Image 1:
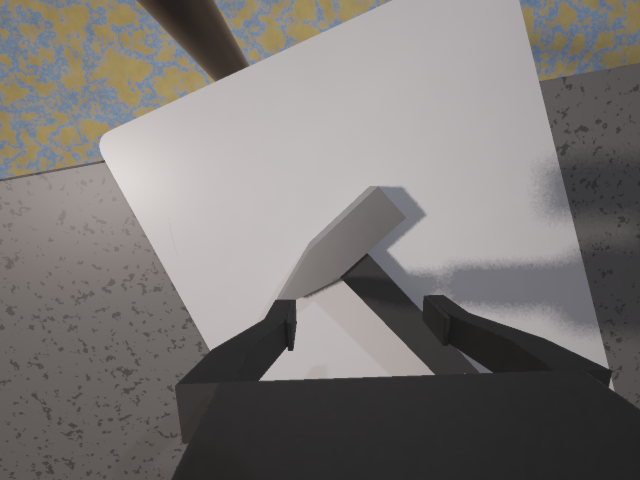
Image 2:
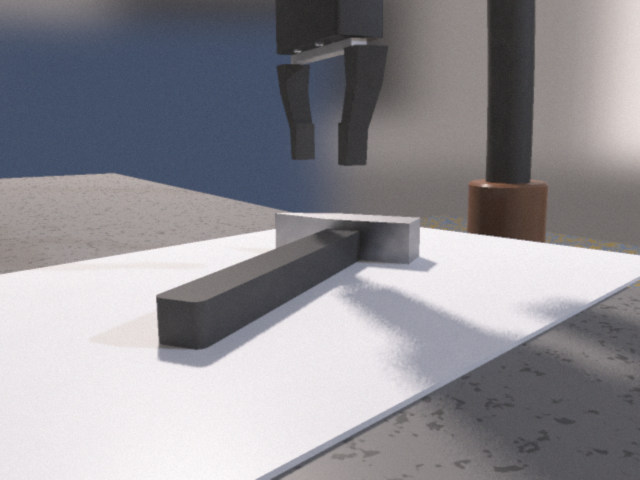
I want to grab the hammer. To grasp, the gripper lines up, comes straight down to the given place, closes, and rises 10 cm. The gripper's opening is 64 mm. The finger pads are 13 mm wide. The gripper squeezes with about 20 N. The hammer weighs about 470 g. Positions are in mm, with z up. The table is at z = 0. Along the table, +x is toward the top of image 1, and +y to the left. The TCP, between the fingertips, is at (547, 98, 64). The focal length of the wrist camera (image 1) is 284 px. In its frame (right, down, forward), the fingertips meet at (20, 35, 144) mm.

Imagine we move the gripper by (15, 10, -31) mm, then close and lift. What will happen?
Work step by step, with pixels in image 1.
Open fingertips: (282, 265) and (388, 262)
Their height above the table: 32 mm
Way in: clear.
Between the pads: nothing. They close 6 mm short of it.
Answer: The fingers miss it, and close on air.

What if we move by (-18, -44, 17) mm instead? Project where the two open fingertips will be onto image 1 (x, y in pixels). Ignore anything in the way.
(390, 362) and (528, 358)

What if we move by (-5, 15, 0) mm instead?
(267, 321) and (392, 317)

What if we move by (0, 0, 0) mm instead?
(296, 311) and (422, 307)

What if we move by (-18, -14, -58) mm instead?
(321, 298) and (409, 296)

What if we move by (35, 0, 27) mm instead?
(290, 259) and (454, 254)

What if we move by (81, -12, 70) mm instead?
(326, 93) and (629, 88)

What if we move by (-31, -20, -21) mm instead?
(332, 344) and (438, 341)

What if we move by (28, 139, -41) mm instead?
(75, 242) and (179, 239)
